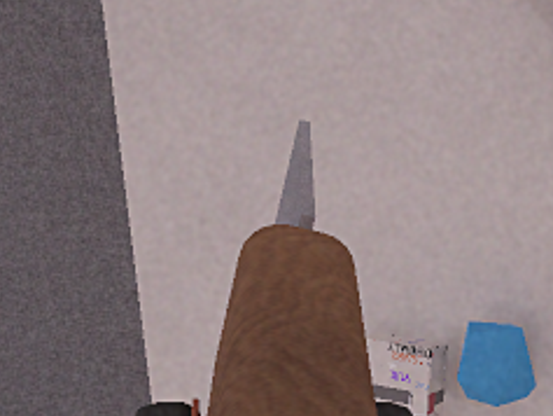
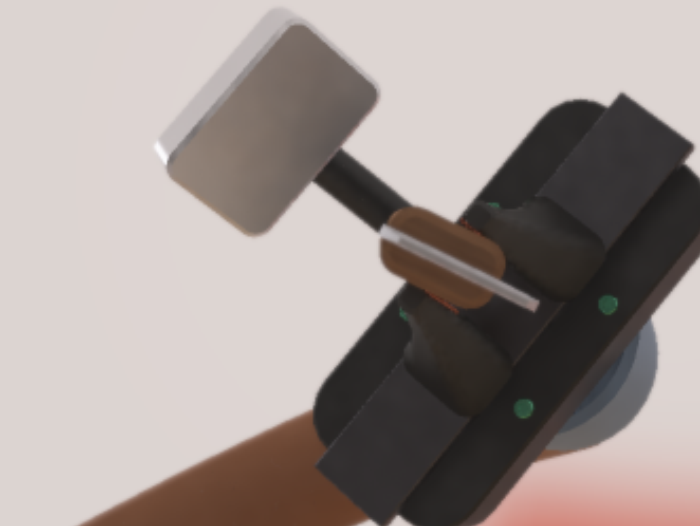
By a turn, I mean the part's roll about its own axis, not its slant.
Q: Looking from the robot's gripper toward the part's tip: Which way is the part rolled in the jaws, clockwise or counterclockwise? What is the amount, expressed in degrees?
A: 13° clockwise
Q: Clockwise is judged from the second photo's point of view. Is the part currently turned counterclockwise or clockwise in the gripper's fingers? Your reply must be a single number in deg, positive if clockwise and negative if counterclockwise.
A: -13
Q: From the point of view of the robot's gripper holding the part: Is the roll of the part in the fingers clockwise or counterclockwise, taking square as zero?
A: Clockwise
